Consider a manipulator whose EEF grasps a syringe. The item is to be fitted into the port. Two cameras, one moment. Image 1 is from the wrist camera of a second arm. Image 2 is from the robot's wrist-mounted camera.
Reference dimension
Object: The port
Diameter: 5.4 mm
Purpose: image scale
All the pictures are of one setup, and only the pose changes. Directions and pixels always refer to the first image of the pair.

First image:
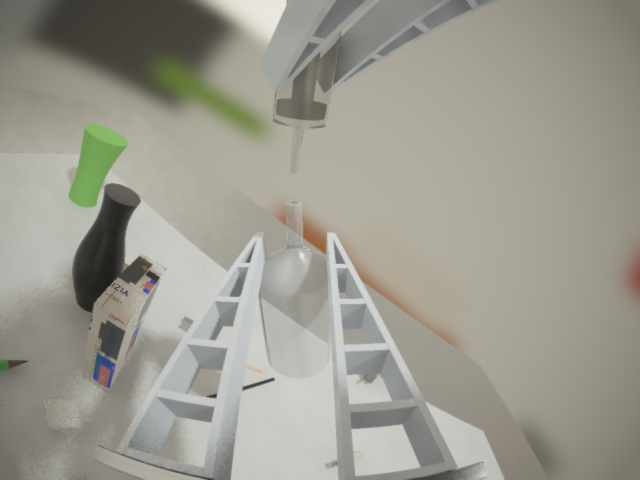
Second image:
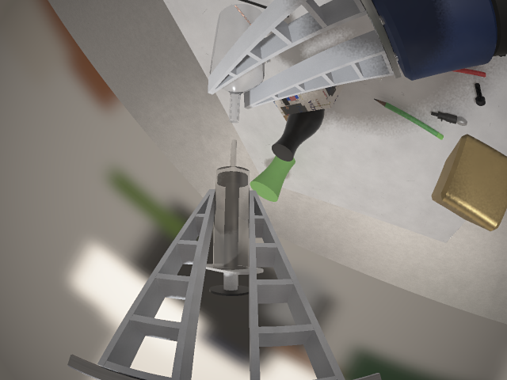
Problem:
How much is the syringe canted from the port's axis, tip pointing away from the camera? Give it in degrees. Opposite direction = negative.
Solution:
8.5
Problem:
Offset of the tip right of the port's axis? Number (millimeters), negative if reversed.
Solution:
0.0
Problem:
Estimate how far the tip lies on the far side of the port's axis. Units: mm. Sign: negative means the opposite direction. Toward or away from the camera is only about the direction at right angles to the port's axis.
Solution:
-1.8
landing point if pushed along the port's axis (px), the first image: [294, 203]

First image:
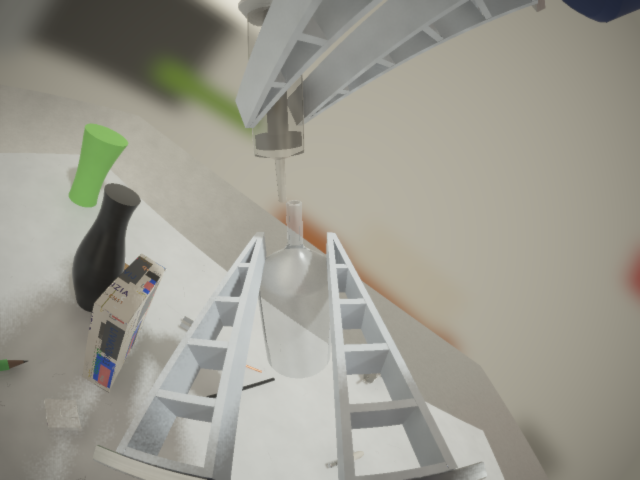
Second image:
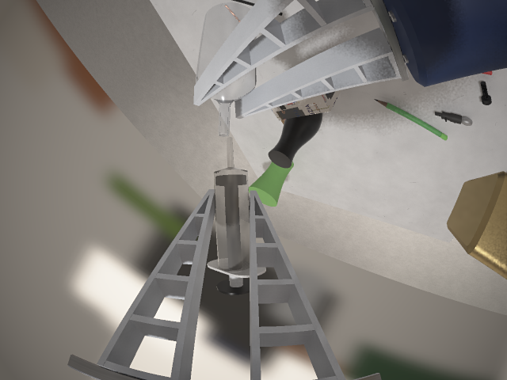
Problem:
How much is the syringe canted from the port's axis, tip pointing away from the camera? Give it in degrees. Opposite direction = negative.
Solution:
1.0
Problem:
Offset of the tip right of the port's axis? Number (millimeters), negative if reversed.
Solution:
-5.8
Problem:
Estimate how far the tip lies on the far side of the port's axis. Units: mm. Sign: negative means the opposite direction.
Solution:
0.8
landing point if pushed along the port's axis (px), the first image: [282, 202]

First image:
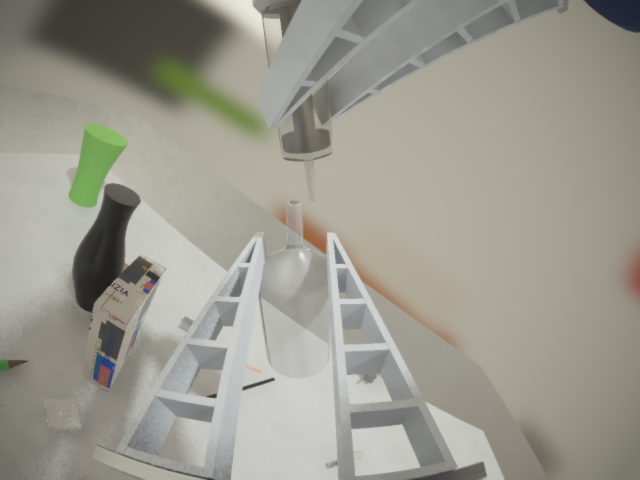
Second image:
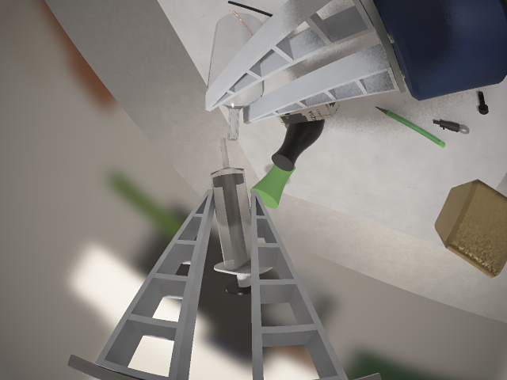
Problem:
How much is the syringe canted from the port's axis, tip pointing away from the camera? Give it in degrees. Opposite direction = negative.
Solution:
7.4
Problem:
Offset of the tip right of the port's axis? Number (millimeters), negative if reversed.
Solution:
9.5
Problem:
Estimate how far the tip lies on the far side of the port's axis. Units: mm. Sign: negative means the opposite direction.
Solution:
0.0
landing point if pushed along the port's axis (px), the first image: [313, 202]

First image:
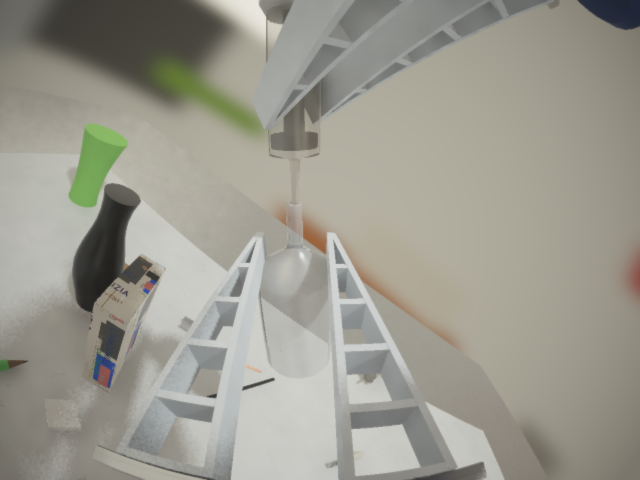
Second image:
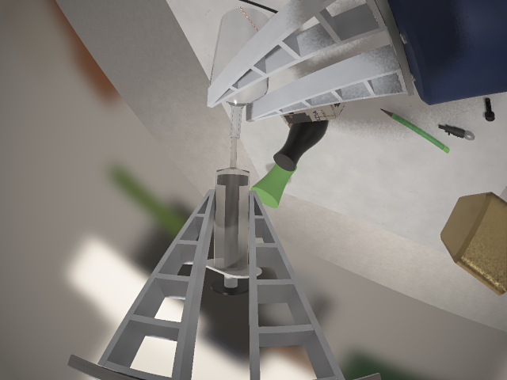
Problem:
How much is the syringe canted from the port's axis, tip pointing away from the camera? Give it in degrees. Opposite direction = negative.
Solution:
1.7
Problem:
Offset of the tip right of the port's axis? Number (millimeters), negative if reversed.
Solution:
0.8
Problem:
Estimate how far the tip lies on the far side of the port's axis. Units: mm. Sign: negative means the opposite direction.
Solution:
-1.1
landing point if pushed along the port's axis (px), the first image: [295, 203]

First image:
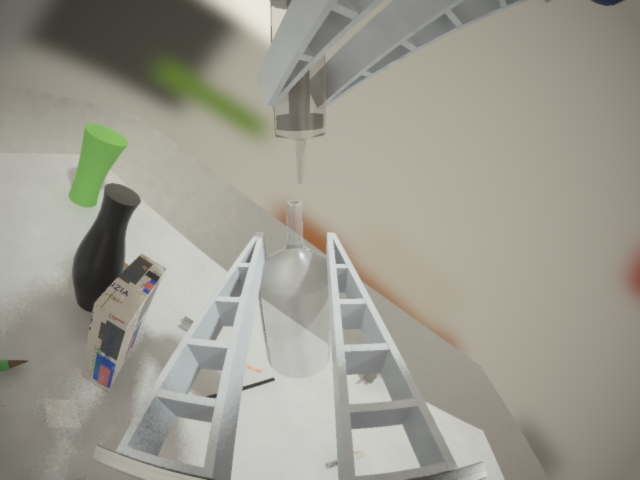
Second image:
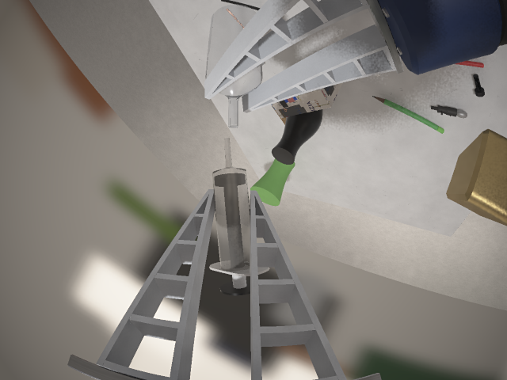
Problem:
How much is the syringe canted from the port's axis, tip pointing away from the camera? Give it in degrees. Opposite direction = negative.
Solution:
3.6
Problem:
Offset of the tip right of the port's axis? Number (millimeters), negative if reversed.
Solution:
3.8
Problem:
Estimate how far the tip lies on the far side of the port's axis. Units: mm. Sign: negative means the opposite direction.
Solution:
2.8
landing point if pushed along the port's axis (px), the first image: [301, 200]
